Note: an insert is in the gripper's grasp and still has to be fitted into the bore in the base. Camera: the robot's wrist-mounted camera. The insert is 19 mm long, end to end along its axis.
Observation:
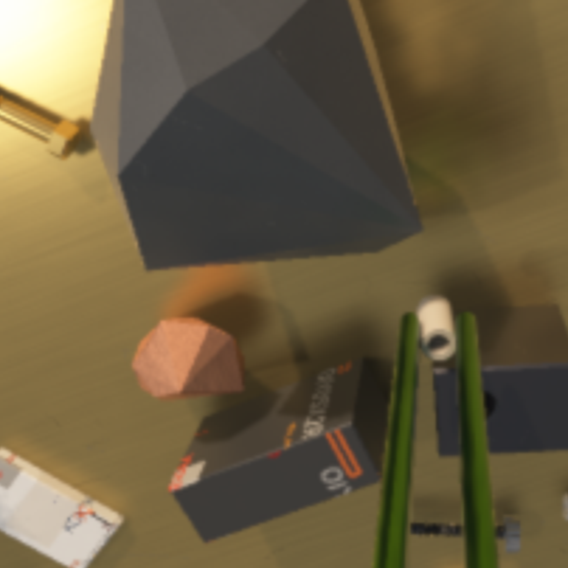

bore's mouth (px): (478, 407)
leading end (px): (434, 310)
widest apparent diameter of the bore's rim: 35 px
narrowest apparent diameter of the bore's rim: 30 px
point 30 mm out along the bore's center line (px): (484, 476)
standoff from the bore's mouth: 1.3 mm
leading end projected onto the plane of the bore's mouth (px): (434, 308)
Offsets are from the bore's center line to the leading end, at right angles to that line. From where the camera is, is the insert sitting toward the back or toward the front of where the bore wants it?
front
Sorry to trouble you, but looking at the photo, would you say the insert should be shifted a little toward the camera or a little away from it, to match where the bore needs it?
away
